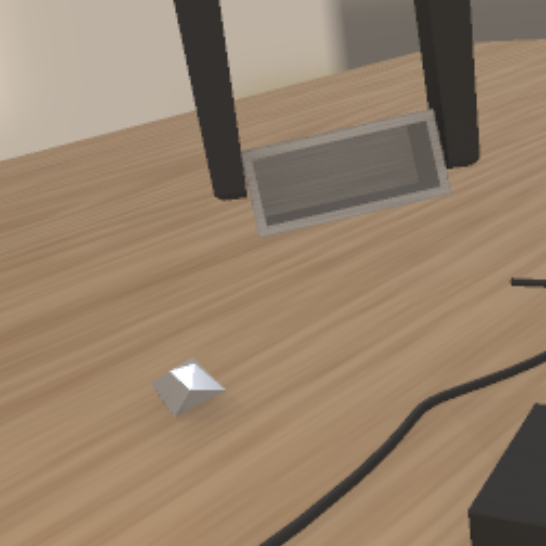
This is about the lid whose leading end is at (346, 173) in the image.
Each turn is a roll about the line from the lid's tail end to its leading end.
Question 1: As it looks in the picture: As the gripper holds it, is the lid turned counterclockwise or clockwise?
counterclockwise
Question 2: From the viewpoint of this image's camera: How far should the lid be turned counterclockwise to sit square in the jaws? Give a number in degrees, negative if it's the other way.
-4.8
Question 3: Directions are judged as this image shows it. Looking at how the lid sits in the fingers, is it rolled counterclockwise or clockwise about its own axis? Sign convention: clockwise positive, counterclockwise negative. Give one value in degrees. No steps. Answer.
-4.8
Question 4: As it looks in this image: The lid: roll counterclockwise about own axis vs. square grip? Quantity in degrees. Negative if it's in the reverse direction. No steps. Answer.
+4.8
